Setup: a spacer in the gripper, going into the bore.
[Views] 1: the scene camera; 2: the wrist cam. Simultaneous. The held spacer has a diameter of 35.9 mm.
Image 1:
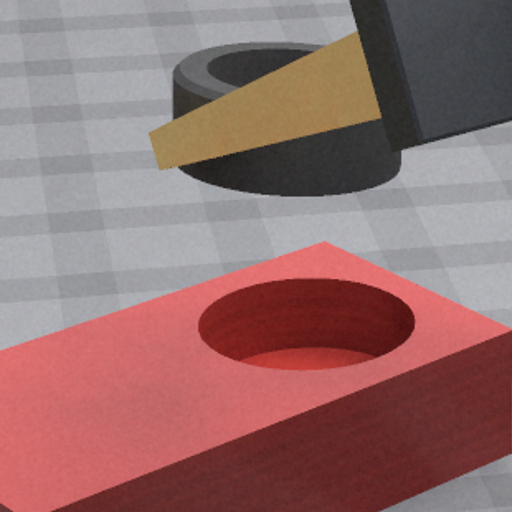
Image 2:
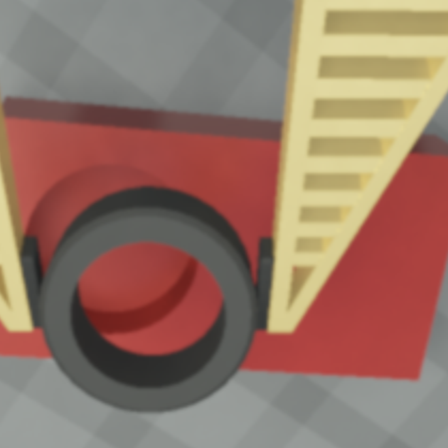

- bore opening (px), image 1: [307, 322]
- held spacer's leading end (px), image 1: [287, 159]
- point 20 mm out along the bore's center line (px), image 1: [303, 211]
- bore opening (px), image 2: [112, 253]
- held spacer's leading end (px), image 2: [151, 287]
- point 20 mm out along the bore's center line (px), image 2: [113, 286]
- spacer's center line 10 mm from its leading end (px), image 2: [149, 308]
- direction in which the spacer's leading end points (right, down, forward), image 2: [0.01, -0.48, 0.88]
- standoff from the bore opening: 31.8 mm
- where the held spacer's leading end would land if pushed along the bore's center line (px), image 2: [144, 234]
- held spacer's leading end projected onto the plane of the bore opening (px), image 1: [294, 341]
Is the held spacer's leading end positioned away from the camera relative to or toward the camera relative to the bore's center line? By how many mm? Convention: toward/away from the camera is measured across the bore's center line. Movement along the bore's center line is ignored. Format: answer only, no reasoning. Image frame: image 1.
toward, 7.3 mm
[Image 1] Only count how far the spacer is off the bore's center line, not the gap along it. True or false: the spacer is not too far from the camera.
True
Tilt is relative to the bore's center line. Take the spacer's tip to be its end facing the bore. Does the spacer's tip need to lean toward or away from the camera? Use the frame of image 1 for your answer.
It needs to lean away from the camera.
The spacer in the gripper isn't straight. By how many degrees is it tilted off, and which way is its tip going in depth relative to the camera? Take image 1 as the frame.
4°, tip toward the camera
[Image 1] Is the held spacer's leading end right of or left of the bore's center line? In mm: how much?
left, 2.2 mm
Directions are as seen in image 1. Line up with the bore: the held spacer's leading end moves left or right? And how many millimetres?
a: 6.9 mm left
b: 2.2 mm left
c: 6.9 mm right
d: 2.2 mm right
d
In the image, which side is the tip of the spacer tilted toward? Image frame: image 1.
Left
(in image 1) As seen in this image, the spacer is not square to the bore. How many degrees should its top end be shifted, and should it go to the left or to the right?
4 degrees, to the left
